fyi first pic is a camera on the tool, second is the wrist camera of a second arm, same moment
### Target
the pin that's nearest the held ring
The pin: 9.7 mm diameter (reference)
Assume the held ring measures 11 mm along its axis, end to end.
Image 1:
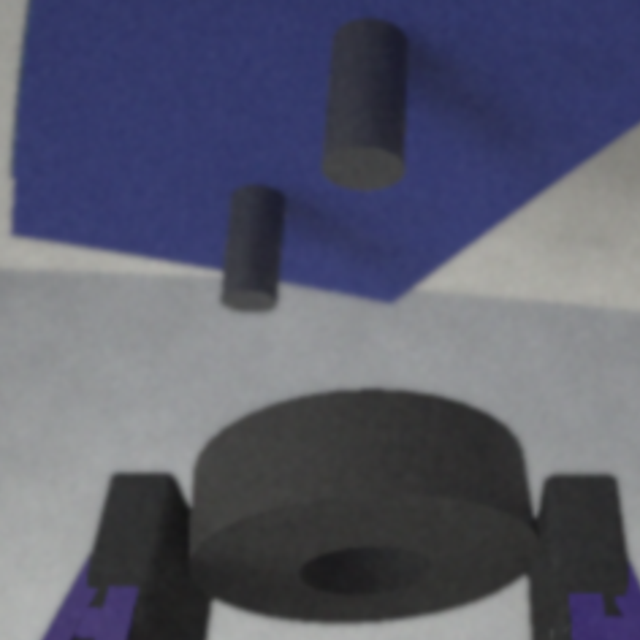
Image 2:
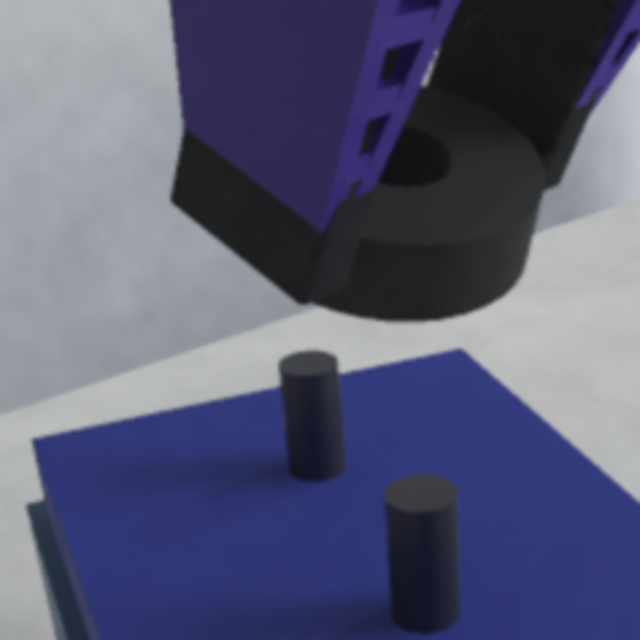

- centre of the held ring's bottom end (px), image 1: (359, 479)
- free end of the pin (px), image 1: (363, 169)
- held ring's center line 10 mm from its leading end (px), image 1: (365, 567)
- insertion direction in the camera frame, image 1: [0.00, -0.97, 0.25]
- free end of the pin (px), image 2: (420, 492)
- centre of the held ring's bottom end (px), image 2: (383, 231)
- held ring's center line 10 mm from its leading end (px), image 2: (393, 158)
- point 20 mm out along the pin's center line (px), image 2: (415, 354)
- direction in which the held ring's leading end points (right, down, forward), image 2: [-0.17, 0.71, 0.69]
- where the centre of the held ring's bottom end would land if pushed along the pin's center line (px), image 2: (396, 485)
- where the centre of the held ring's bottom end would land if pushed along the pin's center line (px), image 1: (368, 186)
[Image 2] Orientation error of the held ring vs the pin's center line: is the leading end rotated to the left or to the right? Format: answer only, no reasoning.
left
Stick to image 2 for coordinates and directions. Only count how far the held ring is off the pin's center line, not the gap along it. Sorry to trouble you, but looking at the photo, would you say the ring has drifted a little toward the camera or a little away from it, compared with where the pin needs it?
away
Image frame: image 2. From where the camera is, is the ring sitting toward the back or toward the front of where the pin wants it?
back
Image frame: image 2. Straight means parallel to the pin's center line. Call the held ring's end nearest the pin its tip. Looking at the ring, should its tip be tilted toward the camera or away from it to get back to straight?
toward
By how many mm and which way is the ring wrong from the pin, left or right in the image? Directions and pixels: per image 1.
1 mm right
